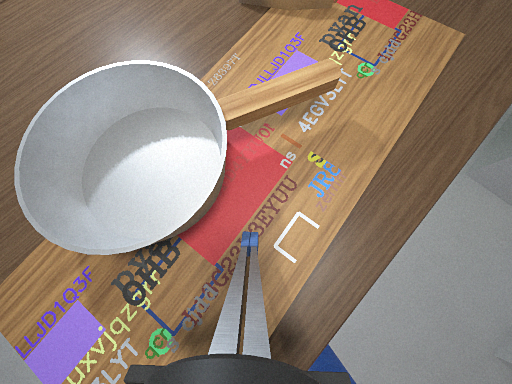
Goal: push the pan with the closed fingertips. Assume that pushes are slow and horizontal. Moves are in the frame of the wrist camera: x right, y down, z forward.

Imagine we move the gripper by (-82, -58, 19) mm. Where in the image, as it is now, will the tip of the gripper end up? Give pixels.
(162, 169)

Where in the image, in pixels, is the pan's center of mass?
(151, 159)

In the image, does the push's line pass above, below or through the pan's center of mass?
Through it

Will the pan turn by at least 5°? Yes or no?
No
